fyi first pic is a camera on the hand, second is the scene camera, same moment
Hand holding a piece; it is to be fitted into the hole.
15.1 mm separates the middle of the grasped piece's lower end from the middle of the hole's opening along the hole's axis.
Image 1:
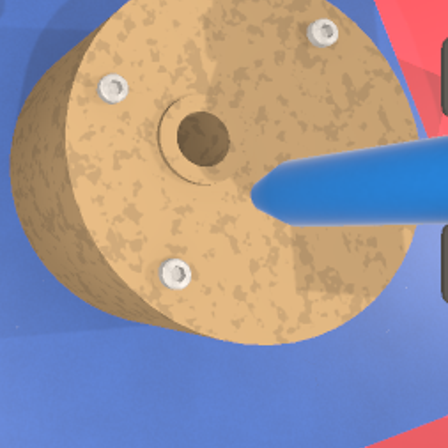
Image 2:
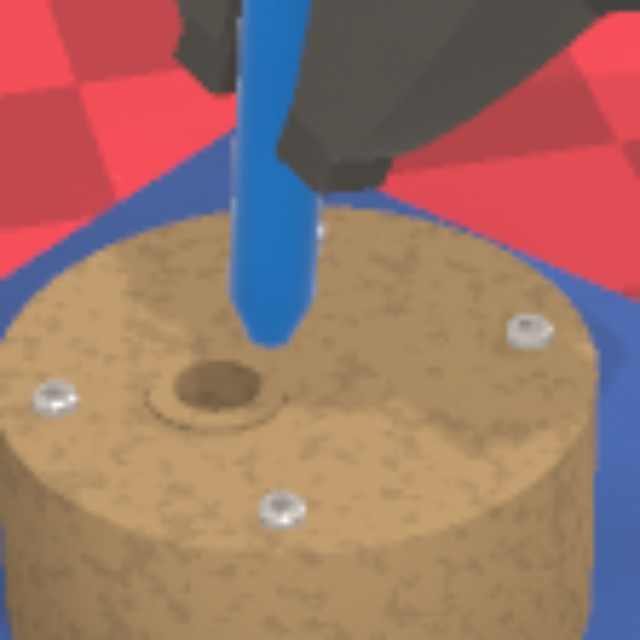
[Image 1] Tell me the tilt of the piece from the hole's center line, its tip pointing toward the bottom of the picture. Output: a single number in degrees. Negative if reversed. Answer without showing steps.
-2
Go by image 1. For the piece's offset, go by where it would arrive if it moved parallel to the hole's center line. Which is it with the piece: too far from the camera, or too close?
Too close to the camera, 3 mm.
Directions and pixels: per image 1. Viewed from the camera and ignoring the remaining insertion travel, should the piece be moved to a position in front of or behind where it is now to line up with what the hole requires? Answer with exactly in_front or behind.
behind
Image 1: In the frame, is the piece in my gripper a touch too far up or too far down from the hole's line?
down
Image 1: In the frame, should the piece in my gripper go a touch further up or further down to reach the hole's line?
up
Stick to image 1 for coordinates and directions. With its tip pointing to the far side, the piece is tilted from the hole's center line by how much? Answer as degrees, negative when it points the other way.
-3
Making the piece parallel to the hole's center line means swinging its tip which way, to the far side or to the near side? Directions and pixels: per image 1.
Far side
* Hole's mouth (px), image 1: (203, 138)
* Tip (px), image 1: (264, 196)
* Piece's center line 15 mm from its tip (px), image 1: (347, 188)
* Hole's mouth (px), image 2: (216, 385)
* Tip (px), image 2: (269, 335)
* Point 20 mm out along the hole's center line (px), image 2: (212, 253)
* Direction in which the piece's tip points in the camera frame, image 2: [0.01, 0.79, 0.61]
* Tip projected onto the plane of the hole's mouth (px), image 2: (271, 435)
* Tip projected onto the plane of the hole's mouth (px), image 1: (207, 203)
